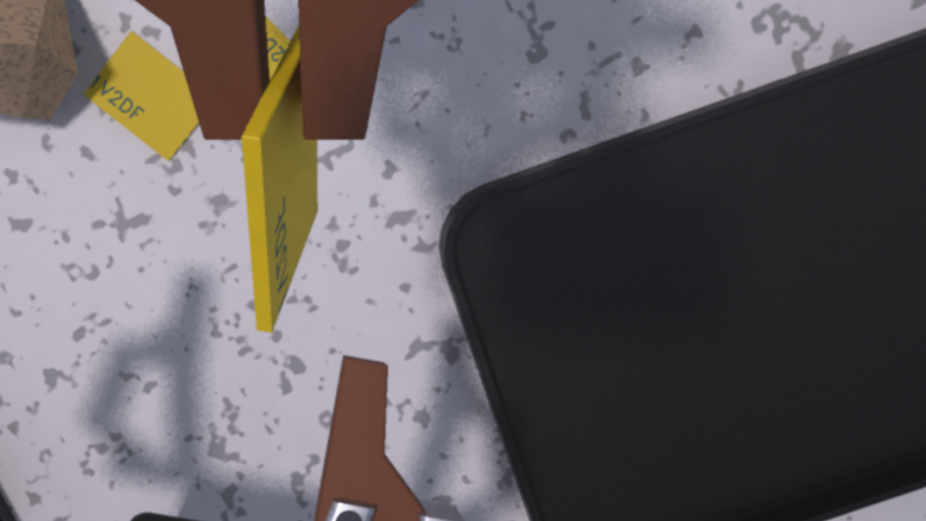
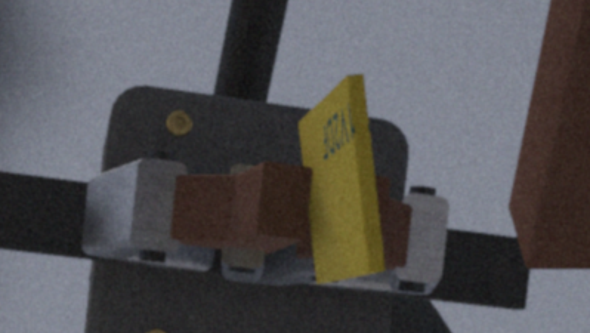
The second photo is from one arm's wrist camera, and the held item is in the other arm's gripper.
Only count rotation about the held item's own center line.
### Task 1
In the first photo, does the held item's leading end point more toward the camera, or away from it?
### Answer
Away
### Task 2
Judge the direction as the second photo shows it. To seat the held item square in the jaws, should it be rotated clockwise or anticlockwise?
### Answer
Clockwise
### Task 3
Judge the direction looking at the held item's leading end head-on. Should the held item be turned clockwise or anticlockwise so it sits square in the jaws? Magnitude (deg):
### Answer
Clockwise, 13°
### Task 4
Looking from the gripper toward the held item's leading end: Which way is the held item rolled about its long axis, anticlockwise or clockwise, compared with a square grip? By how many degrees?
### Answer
Clockwise, 13°
